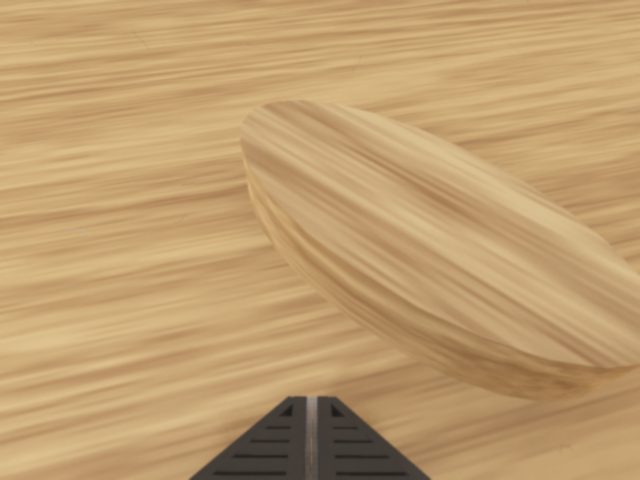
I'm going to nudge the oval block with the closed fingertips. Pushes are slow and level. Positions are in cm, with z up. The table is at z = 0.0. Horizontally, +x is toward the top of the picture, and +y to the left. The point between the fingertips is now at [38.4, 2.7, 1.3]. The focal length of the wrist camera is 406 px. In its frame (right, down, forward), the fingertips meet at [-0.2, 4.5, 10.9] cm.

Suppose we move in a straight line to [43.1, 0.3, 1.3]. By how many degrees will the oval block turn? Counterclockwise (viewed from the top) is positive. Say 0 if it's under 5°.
0
